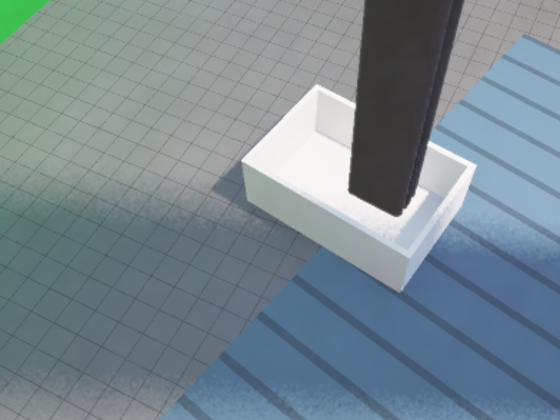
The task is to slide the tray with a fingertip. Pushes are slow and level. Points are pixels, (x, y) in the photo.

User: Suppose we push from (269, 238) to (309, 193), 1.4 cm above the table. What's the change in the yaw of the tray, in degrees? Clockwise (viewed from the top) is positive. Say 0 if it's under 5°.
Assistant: 13
